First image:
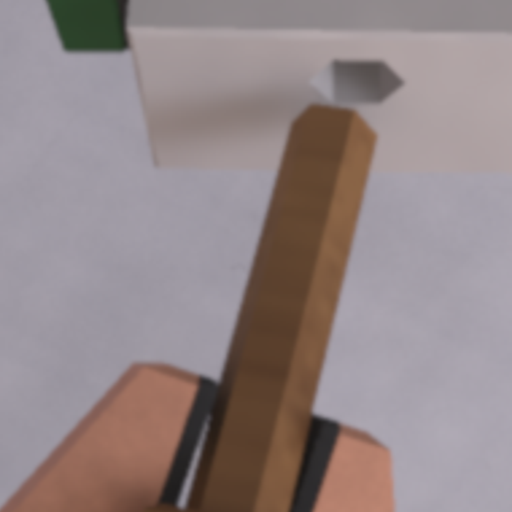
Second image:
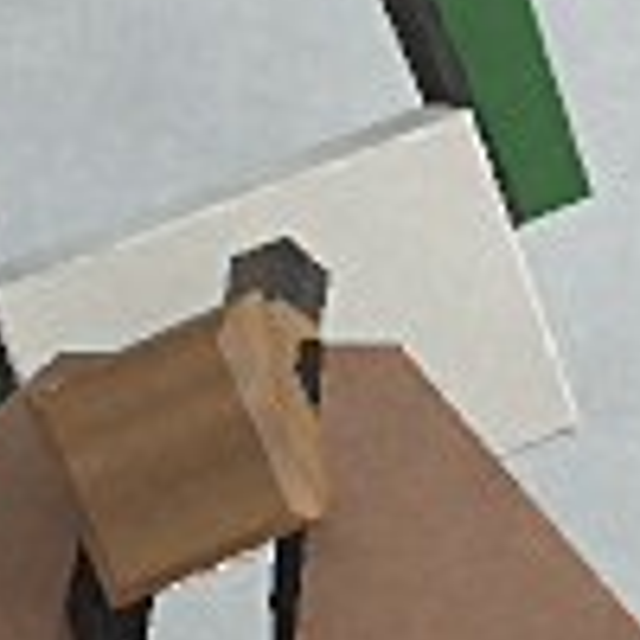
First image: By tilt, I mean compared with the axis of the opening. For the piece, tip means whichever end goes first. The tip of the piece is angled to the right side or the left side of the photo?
It is angled to the right side.
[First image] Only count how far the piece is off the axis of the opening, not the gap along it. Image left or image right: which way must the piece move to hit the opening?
Image right
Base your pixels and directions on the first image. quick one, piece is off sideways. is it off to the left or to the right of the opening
to the left
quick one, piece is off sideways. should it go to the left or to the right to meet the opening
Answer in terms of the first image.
to the right
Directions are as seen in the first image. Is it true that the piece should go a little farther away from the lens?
No
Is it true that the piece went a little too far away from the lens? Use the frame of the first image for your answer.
Yes
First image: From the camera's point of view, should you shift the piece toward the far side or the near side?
The near side
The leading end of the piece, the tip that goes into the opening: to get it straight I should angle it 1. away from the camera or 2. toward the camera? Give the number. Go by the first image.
2
